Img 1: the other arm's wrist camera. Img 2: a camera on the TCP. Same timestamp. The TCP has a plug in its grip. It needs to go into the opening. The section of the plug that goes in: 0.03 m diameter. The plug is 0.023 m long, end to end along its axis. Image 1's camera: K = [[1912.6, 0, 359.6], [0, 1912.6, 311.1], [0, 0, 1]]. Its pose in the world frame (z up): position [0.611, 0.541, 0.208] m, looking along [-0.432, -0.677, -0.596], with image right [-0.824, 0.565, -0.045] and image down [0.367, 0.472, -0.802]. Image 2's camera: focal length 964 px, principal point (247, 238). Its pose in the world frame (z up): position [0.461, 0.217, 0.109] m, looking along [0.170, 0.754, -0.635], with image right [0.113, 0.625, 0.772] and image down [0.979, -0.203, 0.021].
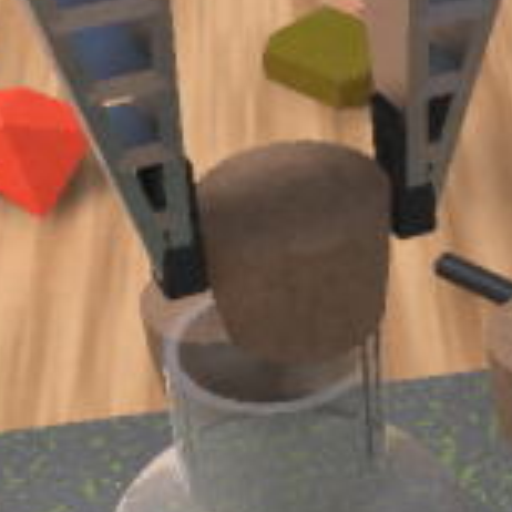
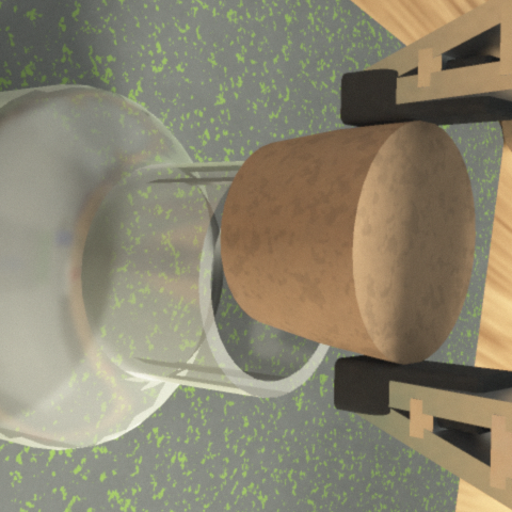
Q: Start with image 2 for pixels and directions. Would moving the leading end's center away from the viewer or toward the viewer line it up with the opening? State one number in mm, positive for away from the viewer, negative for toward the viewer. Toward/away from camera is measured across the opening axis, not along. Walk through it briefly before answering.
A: Image 2: leading end at (280, 233), opening at (278, 278)
Image 1: leading end at (304, 312), opening at (272, 343)
Let g be the gap along the axis, d the offset away from image 2's camera, and s the offset downward in image 2
s ≈ -6.7 mm
In image 2 it looks -0.2 mm out along the axis: 0.79 g + 0.61 d + 0.02 s = -0.2
In image 1 it looks 4.6 mm out along the axis: 0.79 g - 0.59 d - 0.16 s = 4.6
Solving: g = 2.2 mm, d = -3.0 mm
=> 3.0
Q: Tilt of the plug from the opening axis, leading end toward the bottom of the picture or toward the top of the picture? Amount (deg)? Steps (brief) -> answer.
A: Leading end at (280, 233)
20 mm back along its center line: (400, 241)
If it were straight, that would be at (400, 236)
The difference has a component of 5.7 px toward the bottom of the picture
At about 7.57 px/mm, that's 5.7 / 7.57 = 0.8 mm
Its rear end leans asin(0.8 / 20) = 2° that way, so its leading end points toward the top of the picture
=> 2° up
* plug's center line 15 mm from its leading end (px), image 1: (294, 237)
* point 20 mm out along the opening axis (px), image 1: (262, 241)
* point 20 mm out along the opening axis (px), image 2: (395, 285)
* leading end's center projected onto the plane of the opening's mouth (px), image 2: (268, 233)
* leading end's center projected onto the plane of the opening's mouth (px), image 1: (304, 323)
